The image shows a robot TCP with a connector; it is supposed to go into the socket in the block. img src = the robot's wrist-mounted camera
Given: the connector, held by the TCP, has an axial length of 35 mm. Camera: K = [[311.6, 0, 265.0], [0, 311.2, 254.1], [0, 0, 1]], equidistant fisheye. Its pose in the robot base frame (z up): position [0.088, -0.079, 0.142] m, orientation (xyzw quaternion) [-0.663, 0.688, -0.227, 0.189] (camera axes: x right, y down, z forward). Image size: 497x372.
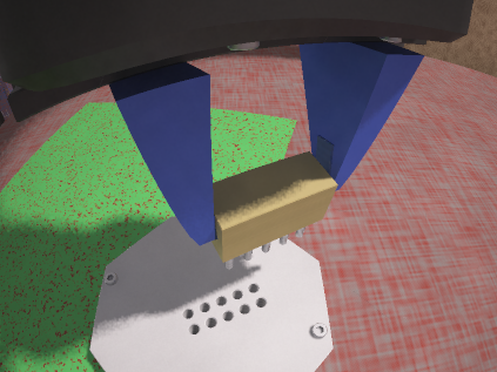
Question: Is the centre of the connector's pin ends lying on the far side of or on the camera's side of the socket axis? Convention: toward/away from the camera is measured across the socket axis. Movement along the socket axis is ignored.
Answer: far side
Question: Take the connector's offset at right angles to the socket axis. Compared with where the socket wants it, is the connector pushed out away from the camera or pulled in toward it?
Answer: Pushed out
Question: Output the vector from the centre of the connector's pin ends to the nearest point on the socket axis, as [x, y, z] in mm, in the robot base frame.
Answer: [-16.9, 16.1, 0.0]
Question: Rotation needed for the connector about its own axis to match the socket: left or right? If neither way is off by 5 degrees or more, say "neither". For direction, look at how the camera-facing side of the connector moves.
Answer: neither
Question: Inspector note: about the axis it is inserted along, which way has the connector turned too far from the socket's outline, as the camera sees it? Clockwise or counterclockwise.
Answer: counterclockwise
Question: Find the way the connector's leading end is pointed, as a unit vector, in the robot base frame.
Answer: [0.12, 0.06, -0.99]
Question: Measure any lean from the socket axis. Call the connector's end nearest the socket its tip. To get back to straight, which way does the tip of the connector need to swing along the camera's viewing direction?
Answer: Toward the camera
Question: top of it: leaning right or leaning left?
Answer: right
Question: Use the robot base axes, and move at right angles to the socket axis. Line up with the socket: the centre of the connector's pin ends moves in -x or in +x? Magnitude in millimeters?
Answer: 16.9 mm -x
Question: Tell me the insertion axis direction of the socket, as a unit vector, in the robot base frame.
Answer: [0.00, 0.00, -1.00]
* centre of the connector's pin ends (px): (260, 241)
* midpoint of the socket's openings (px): (224, 308)
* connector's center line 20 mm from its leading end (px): (265, 212)
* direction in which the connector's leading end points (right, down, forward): [-0.10, 0.46, 0.88]
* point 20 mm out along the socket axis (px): (220, 286)
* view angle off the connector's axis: 30.6 degrees
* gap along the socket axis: 26.3 mm
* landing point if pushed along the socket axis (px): (259, 274)
